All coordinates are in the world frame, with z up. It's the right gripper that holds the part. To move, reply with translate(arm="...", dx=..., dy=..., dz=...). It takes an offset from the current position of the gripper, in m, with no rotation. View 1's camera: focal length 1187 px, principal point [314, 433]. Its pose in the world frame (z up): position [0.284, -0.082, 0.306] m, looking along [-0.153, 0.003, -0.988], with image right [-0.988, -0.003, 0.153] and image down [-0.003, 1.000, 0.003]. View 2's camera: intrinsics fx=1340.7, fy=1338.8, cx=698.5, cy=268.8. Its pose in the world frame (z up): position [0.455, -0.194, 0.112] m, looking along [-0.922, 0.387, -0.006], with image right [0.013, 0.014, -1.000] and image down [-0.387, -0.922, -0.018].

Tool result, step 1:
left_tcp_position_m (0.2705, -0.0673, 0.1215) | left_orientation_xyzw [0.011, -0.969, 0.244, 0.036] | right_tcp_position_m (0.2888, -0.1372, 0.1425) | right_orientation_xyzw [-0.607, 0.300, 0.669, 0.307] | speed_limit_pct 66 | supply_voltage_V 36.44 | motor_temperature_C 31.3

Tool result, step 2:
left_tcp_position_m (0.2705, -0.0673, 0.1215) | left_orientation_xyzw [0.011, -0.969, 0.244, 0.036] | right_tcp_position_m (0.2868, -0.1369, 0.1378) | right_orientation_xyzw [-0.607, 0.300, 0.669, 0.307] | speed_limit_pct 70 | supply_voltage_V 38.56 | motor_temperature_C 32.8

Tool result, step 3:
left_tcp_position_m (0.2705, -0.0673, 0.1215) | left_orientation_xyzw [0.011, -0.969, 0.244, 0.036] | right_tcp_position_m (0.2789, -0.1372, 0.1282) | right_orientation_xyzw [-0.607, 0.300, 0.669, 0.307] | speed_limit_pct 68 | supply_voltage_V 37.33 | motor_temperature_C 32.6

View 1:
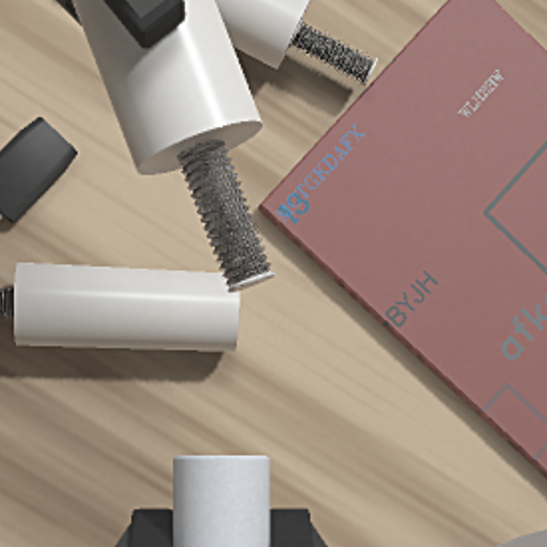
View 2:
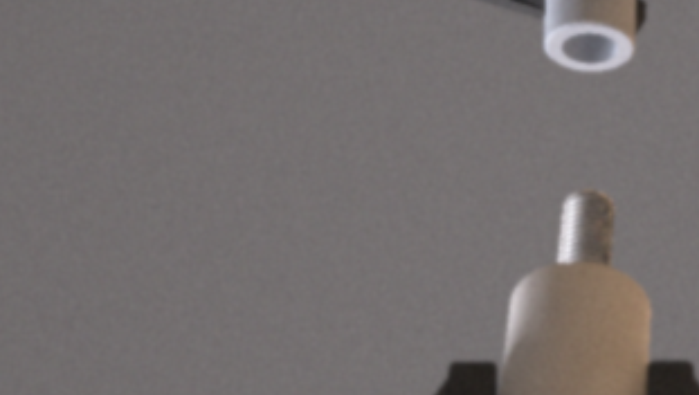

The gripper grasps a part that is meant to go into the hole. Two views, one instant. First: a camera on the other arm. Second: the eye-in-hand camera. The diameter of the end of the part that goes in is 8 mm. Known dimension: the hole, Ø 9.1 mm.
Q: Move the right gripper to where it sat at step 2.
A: translate(arm="right", dx=0.0079, dy=0.0003, dz=0.0096)
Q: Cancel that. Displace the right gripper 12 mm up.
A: translate(arm="right", dx=0.0000, dy=0.0000, dz=0.0120)
